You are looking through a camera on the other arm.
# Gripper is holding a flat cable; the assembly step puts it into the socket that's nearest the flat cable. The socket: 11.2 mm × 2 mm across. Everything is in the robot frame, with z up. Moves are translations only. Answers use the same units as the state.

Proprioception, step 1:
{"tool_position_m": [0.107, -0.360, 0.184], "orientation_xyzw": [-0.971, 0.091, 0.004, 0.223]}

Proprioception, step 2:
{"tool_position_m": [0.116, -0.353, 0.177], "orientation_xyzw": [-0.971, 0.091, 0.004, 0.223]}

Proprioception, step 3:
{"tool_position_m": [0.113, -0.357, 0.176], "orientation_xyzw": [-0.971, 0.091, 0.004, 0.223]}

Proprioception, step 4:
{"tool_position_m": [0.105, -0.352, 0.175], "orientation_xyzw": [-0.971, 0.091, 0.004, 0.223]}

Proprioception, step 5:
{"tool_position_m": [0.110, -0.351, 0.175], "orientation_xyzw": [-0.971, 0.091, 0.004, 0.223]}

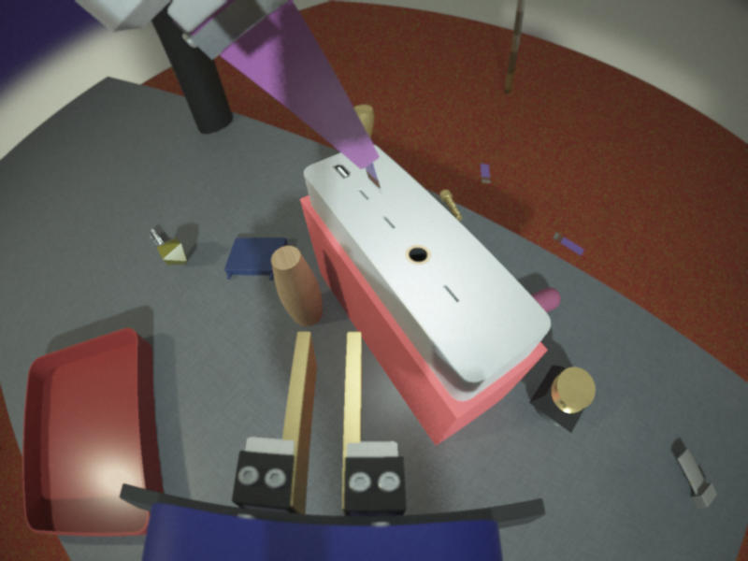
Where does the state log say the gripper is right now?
[0.110, -0.351, 0.175]
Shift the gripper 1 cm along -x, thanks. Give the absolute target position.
[0.100, -0.351, 0.175]
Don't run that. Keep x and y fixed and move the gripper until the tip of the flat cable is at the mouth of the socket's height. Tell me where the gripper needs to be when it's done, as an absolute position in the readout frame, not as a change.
[0.110, -0.351, 0.150]
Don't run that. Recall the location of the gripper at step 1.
[0.107, -0.360, 0.184]
